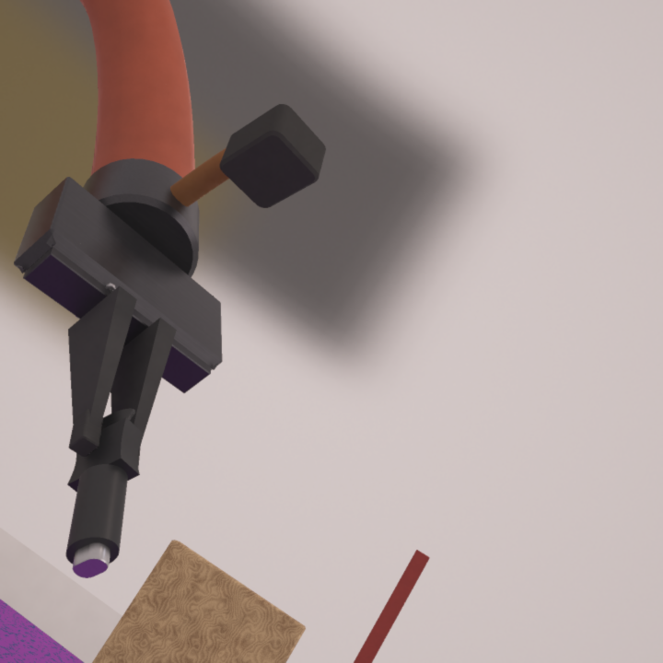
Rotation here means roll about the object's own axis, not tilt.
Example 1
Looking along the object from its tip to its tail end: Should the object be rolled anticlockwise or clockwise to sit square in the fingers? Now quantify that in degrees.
11.0° anticlockwise
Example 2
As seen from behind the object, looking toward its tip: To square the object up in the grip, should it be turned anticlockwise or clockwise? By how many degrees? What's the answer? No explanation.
11.0° clockwise
